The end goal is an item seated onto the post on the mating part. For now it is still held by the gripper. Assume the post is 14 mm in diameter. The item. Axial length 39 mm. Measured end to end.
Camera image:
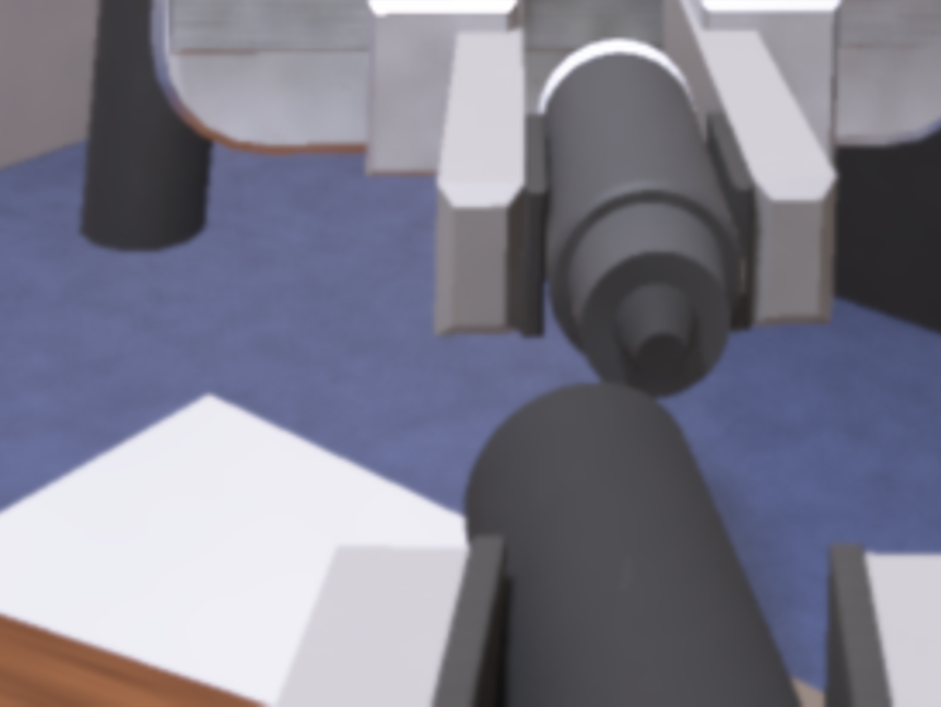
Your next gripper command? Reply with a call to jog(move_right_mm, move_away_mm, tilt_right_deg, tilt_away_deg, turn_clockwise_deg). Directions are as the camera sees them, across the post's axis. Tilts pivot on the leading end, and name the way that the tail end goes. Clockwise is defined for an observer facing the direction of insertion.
jog(7.4, -4.0, -7, -2, 0)

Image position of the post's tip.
(662, 358)

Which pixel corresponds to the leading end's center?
(580, 493)

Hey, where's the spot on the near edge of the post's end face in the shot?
(658, 333)

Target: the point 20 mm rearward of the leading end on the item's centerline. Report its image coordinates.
(636, 683)

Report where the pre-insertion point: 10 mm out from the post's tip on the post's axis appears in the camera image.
(674, 424)

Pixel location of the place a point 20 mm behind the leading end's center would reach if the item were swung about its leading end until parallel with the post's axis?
(593, 683)

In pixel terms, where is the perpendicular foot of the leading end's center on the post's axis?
(674, 422)

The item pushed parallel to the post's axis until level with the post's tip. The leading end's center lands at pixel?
(575, 423)
